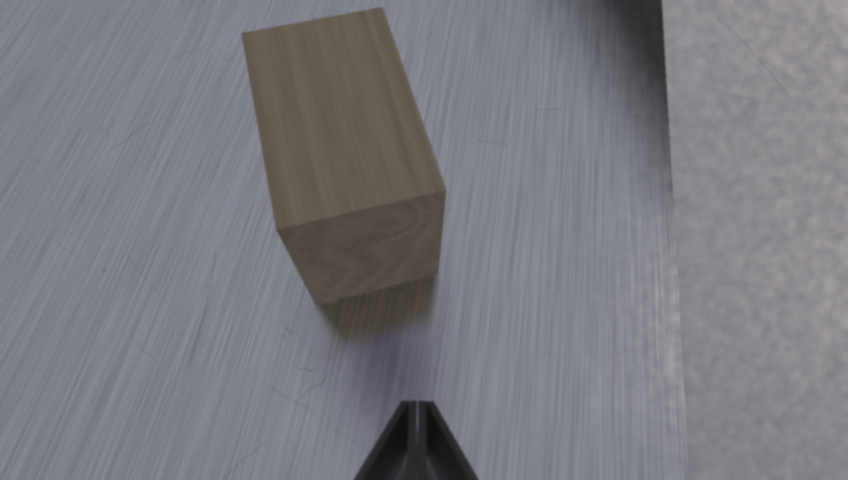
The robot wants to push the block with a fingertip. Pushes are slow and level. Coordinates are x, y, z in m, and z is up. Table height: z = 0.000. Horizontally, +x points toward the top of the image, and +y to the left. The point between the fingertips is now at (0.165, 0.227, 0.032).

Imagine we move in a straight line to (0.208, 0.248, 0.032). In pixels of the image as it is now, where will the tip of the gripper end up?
(326, 231)

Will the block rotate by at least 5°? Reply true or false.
true

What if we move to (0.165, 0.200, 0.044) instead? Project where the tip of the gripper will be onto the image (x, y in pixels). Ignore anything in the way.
(565, 417)
